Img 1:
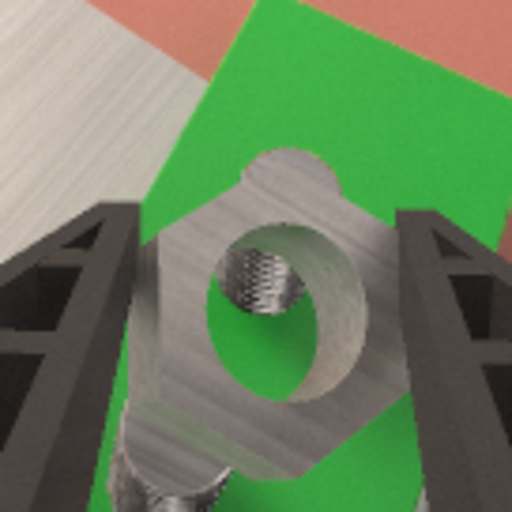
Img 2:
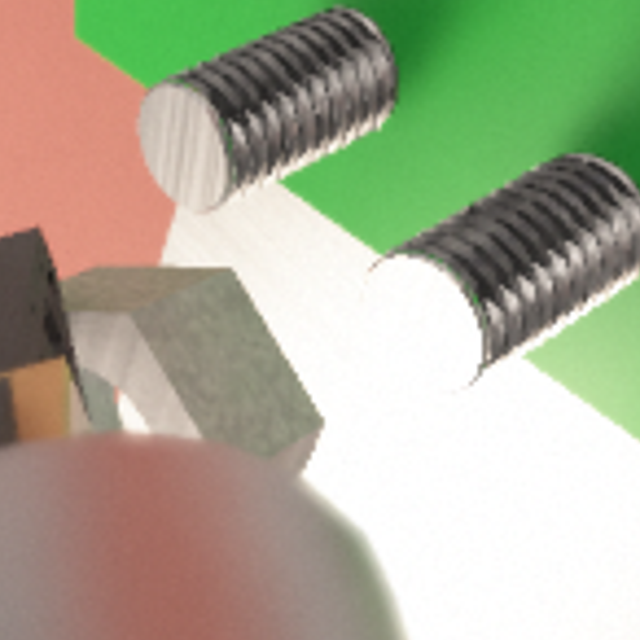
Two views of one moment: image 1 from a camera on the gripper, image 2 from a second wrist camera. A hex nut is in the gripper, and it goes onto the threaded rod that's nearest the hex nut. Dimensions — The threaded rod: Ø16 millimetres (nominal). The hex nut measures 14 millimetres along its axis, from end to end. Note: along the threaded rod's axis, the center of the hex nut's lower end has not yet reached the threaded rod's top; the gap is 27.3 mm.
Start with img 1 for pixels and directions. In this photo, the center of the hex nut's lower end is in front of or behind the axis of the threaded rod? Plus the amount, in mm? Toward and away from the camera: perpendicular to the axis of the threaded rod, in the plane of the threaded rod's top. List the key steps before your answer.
Img 1: leading end at (245, 327), threaded rod at (182, 427)
Img 2: leading end at (186, 405), threaded rod at (419, 325)
Let g be the gap along the axis, d the offset away from img 1's camera, and s the offset to the right in img 1
s ≈ 2.6 mm
In img 1 it looks 11.3 mm out along the axis: 0.27 g + 0.96 d - 0.03 s = 11.3
In img 2 it looks 20.5 mm out along the axis: 0.75 g + 0.36 d - 0.55 s = 20.5
Solving: g = 27.2 mm, d = 4.2 mm
Answer: 4.2 mm behind
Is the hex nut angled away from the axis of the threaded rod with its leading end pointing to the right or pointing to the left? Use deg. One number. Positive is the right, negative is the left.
-13
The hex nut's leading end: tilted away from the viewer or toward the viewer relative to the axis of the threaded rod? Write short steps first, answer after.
Leading end at (245, 327)
10 mm back along its center line: (276, 314)
If it were straight, that would be at (260, 292)
The difference has a component of 12.6 px toward the viewer
At about 9.71 px/mm, that's 12.6 / 9.71 = 1.3 mm
Its rear end leans asin(1.3 / 10) = 7° that way, so its leading end points away from the viewer
Answer: away
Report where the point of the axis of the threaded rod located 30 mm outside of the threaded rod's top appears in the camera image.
(212, 345)
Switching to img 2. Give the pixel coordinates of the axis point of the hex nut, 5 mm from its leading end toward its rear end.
(150, 424)
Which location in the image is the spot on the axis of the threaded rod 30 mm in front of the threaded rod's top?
(192, 466)
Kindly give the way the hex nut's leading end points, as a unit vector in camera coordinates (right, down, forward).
[0.67, -0.34, 0.66]
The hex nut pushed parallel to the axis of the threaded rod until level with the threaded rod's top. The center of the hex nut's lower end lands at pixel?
(392, 283)
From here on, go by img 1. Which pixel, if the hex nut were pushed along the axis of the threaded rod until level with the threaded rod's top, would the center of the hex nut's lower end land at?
(214, 403)
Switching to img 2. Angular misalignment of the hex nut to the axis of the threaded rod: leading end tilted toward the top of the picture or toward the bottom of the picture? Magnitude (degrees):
1° down
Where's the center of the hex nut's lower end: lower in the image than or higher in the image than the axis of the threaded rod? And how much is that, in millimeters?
4.9 mm higher
